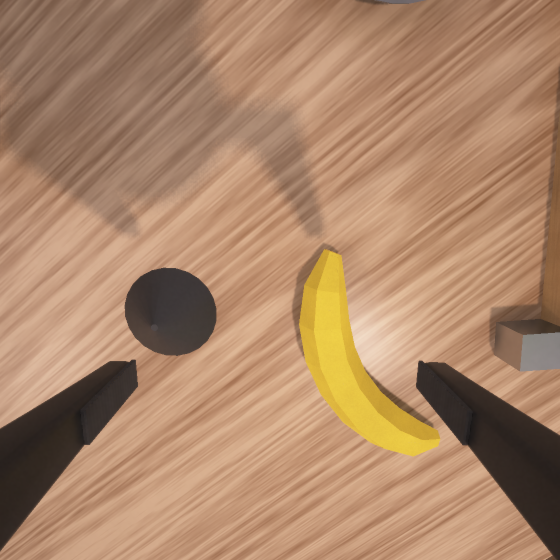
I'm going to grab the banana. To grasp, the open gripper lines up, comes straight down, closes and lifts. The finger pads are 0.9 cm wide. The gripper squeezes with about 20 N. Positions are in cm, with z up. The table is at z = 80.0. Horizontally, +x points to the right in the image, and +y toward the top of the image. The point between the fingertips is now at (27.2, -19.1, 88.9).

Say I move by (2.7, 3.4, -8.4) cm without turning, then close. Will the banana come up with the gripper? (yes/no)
no
